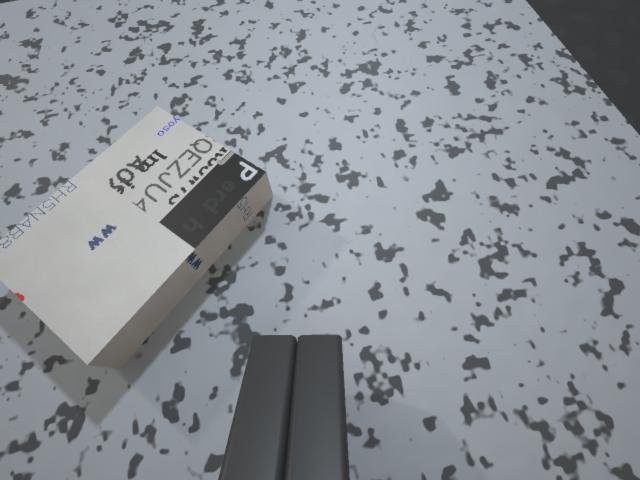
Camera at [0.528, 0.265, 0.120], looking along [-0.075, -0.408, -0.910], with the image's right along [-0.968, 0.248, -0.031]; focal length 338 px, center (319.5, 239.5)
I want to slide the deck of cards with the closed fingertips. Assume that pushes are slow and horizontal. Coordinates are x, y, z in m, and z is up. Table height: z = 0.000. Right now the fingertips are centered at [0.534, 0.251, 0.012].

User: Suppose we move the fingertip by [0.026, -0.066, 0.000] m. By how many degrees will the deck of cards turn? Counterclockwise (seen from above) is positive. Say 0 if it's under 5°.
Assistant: 29
